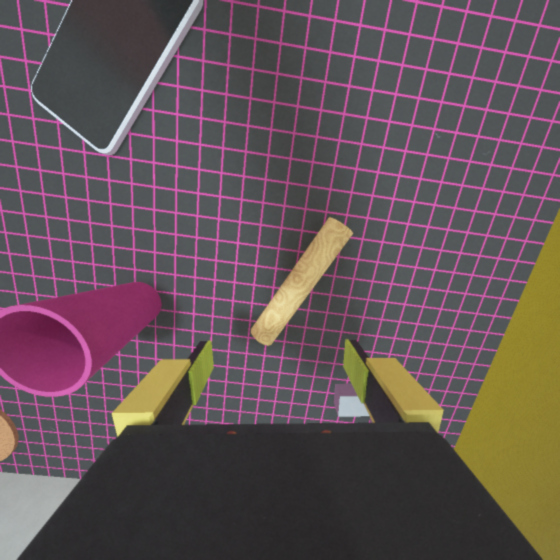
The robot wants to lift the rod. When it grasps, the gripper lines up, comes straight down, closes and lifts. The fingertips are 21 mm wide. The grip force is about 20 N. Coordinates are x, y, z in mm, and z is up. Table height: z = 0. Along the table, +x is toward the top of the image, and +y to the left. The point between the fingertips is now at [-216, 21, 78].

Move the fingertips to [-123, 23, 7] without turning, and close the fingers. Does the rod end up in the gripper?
No.

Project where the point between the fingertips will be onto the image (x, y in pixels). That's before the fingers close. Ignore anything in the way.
[276, 219]
